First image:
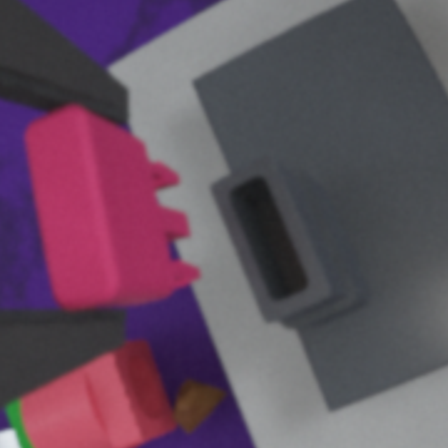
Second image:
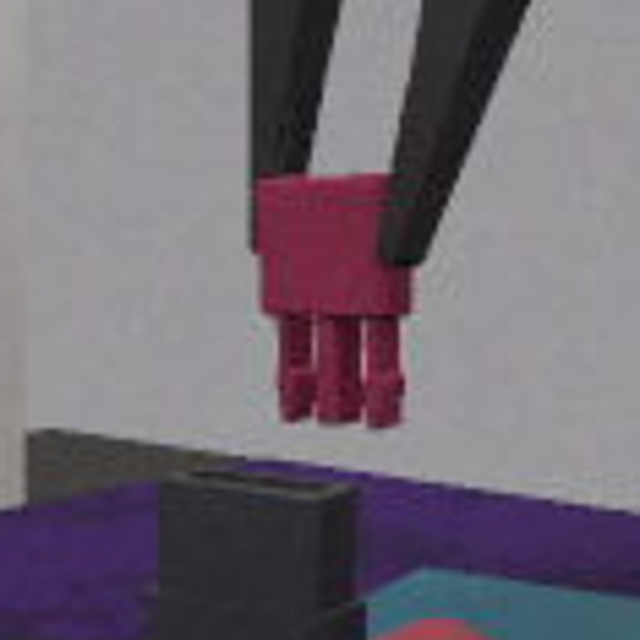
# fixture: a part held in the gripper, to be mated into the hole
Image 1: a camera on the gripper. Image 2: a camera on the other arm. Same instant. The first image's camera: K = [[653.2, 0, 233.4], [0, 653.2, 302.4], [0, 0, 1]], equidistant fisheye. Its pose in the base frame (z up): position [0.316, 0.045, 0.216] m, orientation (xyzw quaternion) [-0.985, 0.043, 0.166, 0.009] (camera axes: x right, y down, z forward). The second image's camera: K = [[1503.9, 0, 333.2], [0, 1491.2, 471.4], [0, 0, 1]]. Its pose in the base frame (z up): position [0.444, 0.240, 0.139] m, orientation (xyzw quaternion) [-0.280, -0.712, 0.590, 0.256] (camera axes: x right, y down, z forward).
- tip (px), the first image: (173, 229)
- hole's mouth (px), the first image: (267, 237)
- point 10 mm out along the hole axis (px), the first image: (252, 232)
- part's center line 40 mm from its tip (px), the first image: (69, 206)
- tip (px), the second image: (341, 423)
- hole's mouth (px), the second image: (258, 480)
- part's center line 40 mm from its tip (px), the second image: (330, 182)
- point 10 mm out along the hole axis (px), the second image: (260, 420)
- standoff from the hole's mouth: 8.7 mm
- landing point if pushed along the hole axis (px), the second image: (339, 473)
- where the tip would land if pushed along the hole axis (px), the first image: (191, 234)
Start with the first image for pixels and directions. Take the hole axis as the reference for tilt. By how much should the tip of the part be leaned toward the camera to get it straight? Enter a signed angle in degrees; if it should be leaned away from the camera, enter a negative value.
5°
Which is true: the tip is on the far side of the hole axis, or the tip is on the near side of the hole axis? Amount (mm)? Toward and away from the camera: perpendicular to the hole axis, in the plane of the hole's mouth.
far side, 15.6 mm
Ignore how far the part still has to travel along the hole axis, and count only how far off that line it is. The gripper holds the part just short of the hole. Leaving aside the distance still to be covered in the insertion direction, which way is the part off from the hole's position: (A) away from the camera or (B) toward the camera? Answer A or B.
A
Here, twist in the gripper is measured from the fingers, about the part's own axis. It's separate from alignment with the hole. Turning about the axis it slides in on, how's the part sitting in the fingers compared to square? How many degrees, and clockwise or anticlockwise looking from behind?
13 degrees anticlockwise
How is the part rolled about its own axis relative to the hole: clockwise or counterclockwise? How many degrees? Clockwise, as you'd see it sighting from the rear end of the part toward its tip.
clockwise, 11 deg
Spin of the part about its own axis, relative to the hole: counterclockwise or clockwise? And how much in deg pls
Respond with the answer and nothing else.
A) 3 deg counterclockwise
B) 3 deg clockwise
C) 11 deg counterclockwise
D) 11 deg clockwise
D
